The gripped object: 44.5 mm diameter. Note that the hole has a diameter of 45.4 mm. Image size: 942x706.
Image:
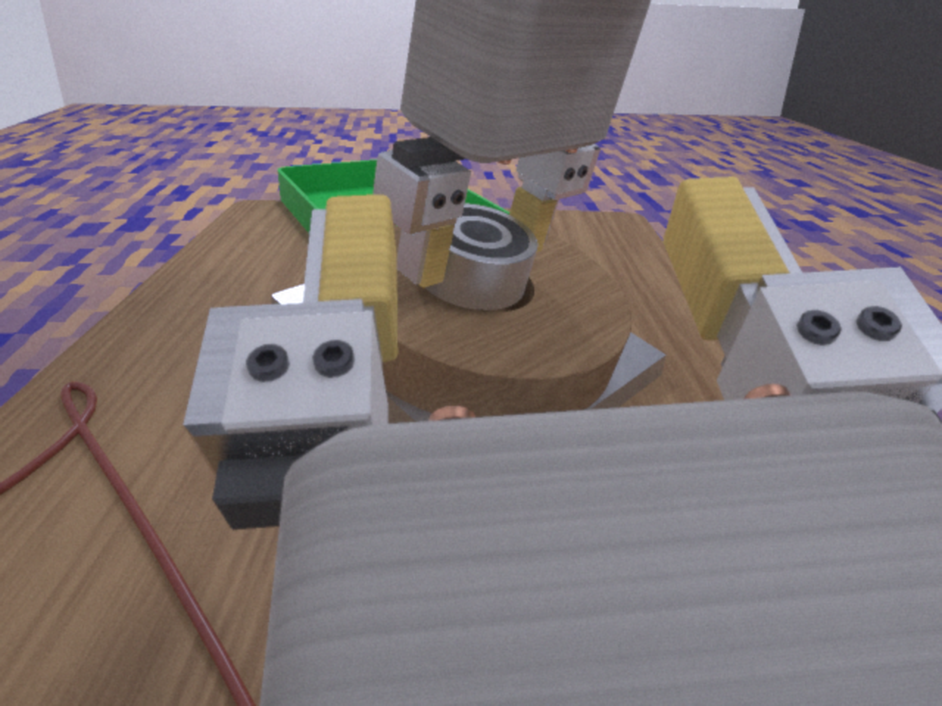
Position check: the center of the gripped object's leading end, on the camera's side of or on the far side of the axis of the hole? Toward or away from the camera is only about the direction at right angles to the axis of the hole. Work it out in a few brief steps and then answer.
Leading end at (470, 276), hole at (480, 279)
Gap along the axis ≈ 3.0 mm
Pushed straight in, it lands at (468, 283)
Its miss has a component of 6.8 px towards the camera
Scale that way ≈ 1.29 px/mm
Offset = 6.8 / 1.29 = 5.3 mm
Answer: camera's side
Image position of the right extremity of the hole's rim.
(534, 292)
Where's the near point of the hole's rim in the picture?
(473, 309)
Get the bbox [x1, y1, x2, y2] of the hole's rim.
[425, 249, 534, 311]
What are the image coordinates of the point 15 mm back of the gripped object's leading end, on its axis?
(478, 244)
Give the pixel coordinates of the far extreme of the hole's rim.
(486, 252)
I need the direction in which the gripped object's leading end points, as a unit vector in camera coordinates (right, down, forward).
[-0.21, 0.79, 0.58]
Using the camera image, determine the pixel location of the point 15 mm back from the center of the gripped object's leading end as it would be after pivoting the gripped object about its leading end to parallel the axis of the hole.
(478, 244)
